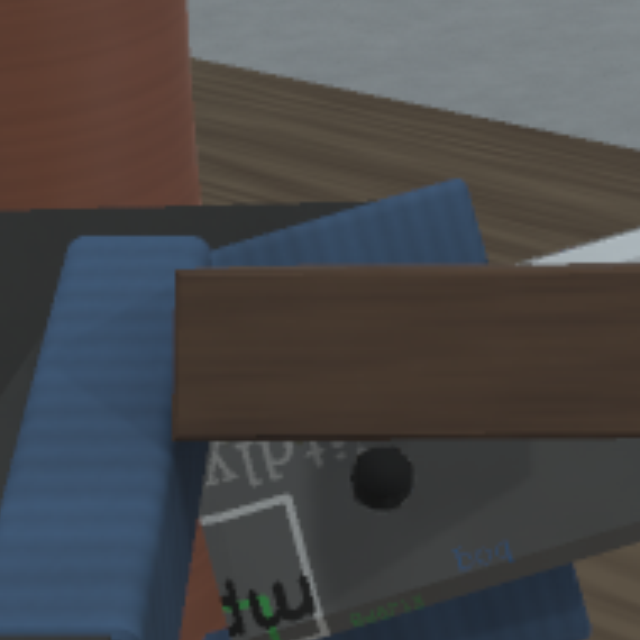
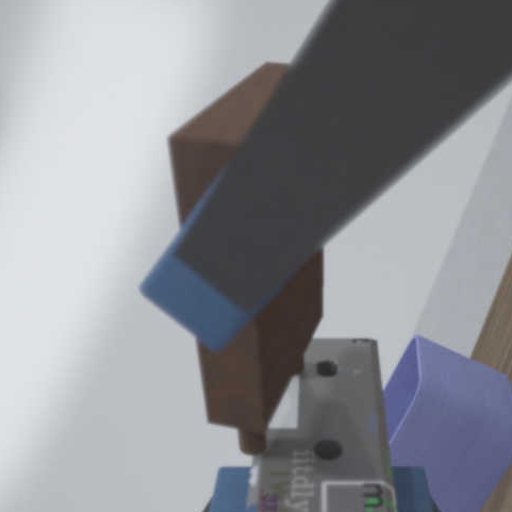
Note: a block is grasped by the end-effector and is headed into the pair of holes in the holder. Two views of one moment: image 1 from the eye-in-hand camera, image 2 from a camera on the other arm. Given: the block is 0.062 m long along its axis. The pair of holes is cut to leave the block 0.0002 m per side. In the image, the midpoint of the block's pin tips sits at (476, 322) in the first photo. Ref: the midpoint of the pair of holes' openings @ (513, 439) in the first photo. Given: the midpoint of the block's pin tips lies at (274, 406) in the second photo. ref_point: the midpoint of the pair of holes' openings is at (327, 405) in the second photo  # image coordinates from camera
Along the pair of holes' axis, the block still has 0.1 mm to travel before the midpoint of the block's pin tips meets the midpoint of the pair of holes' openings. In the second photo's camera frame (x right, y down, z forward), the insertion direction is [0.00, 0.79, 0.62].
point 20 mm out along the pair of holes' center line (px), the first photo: (518, 460)
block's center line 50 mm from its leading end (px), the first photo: (476, 345)
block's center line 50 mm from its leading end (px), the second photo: (260, 171)
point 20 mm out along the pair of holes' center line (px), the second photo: (328, 325)
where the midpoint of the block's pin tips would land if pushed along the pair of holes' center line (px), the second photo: (274, 407)
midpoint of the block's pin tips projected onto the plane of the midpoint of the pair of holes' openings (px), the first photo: (476, 322)

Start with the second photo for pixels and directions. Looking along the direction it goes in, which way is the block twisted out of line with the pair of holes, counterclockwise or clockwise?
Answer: It's twisted 16° clockwise out of line.

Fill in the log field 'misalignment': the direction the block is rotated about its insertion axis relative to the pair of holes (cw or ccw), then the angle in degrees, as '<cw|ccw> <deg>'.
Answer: cw 16

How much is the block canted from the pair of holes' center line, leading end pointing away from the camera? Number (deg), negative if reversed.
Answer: 0

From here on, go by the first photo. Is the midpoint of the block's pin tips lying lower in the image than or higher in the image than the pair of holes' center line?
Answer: higher
